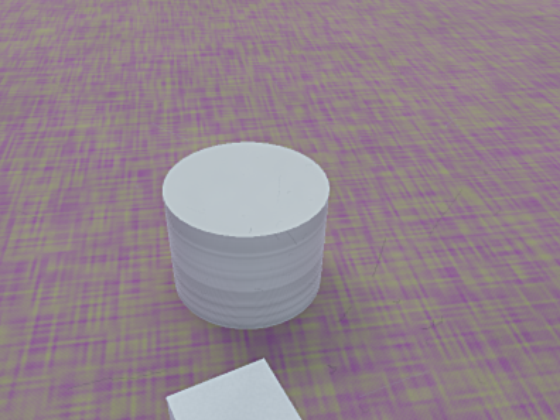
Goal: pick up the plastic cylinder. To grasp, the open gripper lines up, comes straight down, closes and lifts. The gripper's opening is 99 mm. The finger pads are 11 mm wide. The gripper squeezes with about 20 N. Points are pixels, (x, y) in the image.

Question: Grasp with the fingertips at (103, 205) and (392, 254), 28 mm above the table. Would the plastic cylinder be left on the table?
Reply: No.
